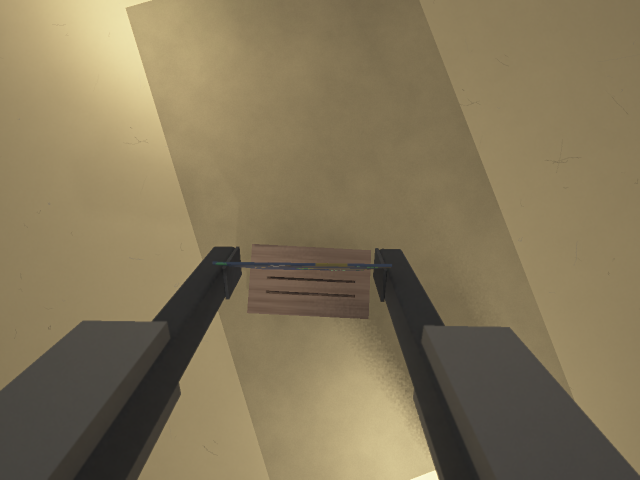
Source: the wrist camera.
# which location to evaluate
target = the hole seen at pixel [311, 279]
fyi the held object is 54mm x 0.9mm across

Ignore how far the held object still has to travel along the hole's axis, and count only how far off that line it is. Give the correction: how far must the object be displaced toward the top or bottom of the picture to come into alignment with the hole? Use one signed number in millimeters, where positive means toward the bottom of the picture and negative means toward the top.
+6.4 mm
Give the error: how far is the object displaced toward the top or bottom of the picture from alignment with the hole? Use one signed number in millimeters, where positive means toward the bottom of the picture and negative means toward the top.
-6.4 mm
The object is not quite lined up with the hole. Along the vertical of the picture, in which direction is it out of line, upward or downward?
Upward
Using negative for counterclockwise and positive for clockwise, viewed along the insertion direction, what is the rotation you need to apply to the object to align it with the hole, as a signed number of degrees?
+2°
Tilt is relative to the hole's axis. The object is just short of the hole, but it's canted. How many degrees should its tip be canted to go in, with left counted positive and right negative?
+2°
